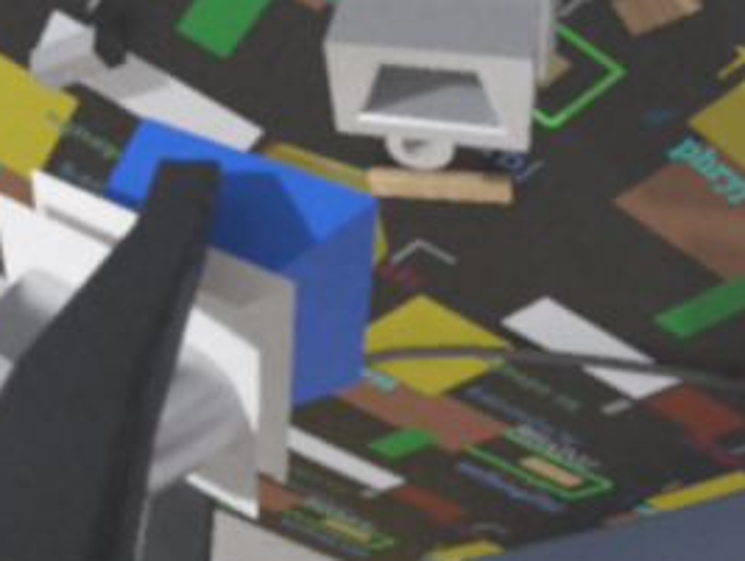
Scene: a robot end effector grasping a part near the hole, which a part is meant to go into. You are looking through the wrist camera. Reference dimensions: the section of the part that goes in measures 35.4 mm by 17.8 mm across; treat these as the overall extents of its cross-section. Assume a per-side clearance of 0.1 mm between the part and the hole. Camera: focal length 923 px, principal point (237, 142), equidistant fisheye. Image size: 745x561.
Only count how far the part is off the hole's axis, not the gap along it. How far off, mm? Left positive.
17.8 mm

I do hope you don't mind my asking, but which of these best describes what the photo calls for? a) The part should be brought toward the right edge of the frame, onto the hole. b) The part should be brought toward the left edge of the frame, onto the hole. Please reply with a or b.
a

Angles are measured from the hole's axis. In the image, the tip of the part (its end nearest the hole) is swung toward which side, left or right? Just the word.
right

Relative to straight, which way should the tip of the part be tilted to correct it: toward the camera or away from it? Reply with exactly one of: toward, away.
toward

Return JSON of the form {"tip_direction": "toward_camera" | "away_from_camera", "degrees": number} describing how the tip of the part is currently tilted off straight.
{"tip_direction": "away_from_camera", "degrees": 16}

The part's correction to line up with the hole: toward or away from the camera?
Toward

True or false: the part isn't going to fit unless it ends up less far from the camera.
True

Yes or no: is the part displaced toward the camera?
No
